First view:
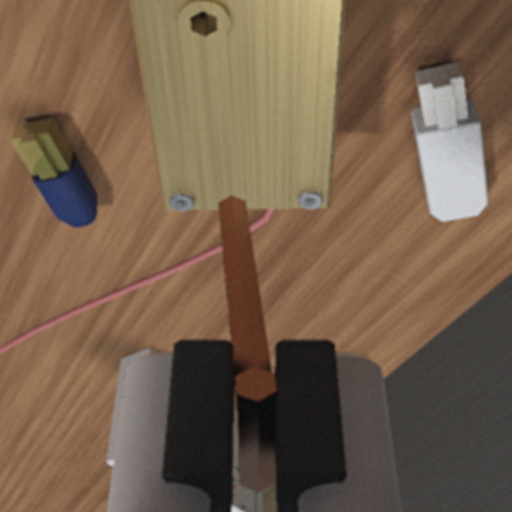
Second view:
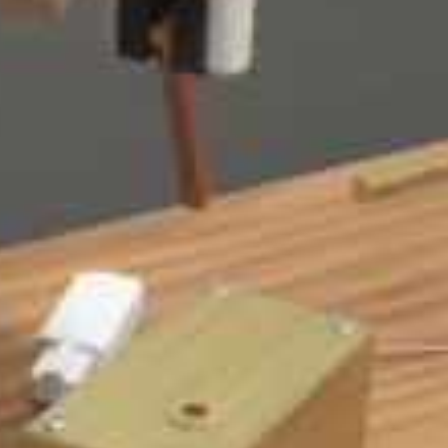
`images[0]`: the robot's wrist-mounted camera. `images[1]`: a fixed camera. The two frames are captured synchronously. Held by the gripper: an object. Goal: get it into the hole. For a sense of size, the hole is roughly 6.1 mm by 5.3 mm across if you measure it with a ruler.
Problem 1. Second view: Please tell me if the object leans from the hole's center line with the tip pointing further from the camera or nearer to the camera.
further
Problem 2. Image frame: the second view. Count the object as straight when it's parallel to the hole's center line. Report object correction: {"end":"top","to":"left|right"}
{"end":"top","to":"right"}
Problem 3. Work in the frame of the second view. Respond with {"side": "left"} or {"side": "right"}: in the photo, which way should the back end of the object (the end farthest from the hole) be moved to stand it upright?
{"side": "right"}
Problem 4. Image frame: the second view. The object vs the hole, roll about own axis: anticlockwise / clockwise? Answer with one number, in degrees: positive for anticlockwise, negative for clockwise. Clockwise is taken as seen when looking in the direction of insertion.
-1
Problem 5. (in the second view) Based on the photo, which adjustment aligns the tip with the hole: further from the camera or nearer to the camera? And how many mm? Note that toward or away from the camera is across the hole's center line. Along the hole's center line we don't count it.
nearer, 9.7 mm
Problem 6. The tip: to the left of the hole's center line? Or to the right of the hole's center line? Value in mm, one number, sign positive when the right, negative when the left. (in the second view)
-2.0
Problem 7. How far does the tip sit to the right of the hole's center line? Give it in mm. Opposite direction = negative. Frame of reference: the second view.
-2.0
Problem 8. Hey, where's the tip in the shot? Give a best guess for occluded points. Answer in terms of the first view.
(232, 207)
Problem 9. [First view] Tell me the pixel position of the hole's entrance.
(203, 24)
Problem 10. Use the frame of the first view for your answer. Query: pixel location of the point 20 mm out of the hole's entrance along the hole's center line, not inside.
(198, 86)
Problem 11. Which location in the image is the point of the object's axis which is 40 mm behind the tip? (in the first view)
(255, 396)
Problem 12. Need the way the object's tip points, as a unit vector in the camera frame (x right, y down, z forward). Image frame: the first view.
[-0.10, -0.51, 0.85]
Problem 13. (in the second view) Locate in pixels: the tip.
(197, 204)
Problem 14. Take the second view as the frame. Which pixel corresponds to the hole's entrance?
(194, 410)
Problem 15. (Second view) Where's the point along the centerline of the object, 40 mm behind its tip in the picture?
(167, 32)
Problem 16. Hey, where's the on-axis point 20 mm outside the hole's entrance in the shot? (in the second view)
(199, 326)
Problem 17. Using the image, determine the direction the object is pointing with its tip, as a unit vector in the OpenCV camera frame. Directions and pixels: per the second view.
[0.20, 0.74, 0.65]
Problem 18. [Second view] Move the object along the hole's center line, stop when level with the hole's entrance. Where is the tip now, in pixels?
(186, 387)
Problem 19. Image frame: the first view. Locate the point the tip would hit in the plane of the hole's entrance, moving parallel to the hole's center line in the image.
(236, 55)
